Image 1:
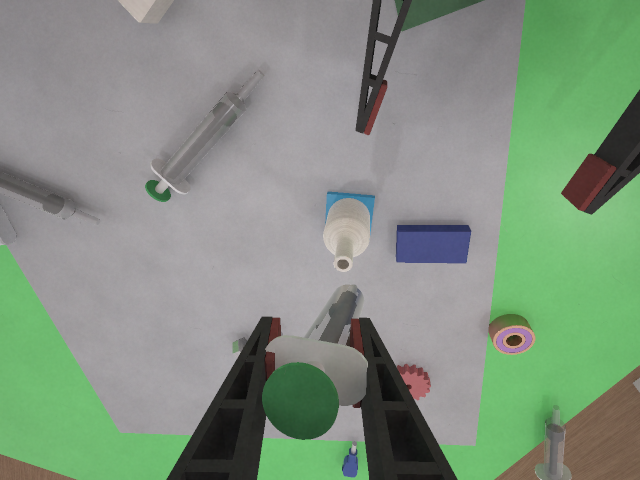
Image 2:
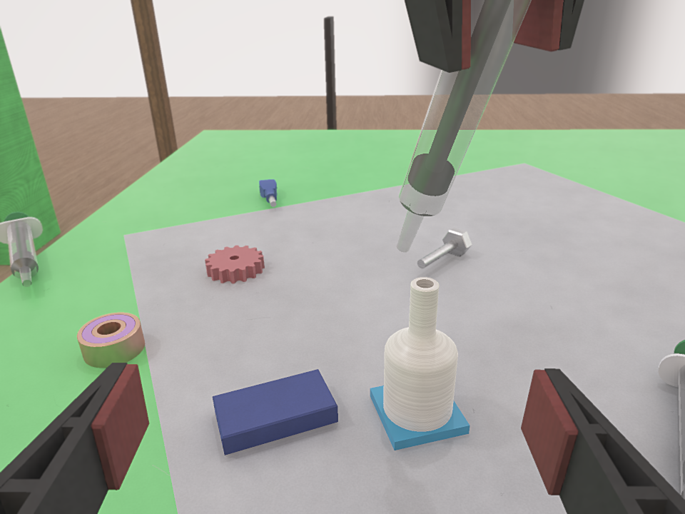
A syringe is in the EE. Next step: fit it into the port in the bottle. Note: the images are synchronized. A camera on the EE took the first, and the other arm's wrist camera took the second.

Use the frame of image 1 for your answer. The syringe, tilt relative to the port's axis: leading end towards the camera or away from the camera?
away
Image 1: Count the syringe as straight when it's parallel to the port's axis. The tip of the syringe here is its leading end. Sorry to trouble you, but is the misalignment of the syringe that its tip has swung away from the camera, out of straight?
Yes
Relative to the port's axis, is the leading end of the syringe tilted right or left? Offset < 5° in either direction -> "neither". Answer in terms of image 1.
right
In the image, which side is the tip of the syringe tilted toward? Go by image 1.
Right
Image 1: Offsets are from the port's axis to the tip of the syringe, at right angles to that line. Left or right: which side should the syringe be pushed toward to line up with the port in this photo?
left
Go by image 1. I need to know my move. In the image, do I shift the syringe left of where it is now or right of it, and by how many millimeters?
Left of it, 6.5 mm
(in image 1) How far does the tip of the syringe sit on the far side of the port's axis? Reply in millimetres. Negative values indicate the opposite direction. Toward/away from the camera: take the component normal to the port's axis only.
5.7
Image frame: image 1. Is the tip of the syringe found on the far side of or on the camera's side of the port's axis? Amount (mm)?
far side, 5.7 mm
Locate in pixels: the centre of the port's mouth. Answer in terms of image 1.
(342, 264)
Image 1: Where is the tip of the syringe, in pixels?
(353, 288)
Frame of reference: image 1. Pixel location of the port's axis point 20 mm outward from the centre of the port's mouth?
(340, 287)
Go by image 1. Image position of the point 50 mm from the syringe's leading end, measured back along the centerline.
(337, 321)
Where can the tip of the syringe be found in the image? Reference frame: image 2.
(402, 247)
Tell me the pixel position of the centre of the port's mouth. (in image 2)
(424, 283)
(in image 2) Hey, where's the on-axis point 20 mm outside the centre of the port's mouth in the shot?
(428, 231)
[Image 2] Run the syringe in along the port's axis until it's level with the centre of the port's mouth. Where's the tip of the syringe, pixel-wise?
(401, 278)
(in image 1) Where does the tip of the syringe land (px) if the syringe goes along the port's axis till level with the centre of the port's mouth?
(354, 274)
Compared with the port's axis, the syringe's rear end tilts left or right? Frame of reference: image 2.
right
